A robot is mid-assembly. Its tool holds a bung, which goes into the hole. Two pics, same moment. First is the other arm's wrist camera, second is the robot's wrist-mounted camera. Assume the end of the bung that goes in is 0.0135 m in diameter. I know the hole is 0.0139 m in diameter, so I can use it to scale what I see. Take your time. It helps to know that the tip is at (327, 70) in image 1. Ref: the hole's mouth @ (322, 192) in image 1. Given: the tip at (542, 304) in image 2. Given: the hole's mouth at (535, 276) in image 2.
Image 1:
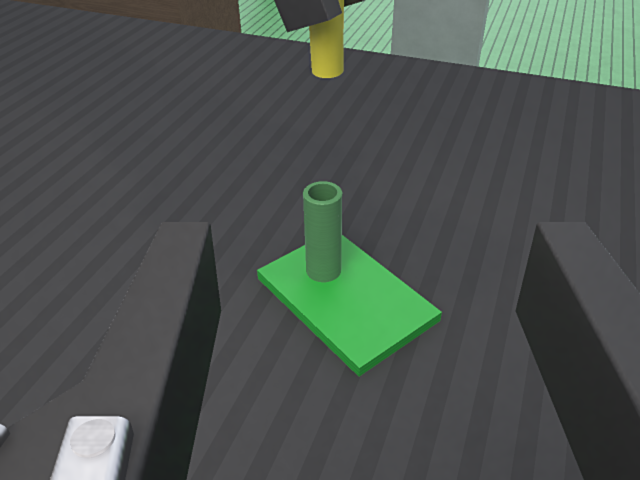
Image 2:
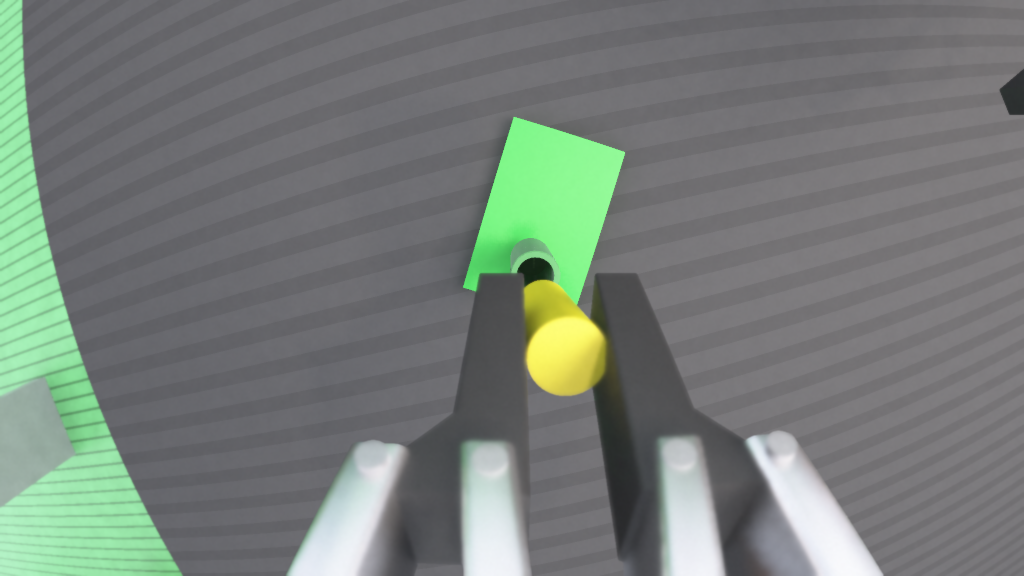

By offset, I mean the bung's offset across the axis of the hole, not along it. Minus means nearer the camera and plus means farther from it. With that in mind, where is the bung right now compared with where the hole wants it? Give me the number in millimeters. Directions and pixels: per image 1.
-1 mm
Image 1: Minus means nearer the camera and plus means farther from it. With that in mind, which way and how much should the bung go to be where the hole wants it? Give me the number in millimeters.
+1 mm
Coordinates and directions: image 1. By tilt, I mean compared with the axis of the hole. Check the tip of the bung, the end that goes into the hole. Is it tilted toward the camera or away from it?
Away from it
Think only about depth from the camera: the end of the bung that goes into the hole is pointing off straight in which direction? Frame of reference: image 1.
Away from the camera
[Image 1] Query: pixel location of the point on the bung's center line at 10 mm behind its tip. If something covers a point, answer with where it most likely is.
(326, 46)
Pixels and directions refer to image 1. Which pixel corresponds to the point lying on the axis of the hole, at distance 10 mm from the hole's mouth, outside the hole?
(322, 174)
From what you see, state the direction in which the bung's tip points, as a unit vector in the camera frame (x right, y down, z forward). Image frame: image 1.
[0.04, 0.73, 0.68]
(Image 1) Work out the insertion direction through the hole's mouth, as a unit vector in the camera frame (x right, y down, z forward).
[0.01, 0.76, 0.65]
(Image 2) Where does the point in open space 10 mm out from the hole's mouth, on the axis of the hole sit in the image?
(536, 280)
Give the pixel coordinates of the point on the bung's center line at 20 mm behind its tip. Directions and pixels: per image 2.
(552, 324)
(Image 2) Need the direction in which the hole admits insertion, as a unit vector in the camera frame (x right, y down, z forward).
[0.00, -0.18, 0.98]
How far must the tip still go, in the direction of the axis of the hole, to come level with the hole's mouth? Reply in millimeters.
61 mm
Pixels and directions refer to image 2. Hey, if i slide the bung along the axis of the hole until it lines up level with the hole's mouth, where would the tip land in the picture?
(533, 268)
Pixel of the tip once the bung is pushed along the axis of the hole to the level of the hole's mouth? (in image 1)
(328, 193)
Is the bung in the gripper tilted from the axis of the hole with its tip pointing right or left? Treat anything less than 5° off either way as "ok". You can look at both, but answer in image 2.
ok
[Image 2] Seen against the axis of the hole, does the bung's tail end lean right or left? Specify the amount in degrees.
3° right
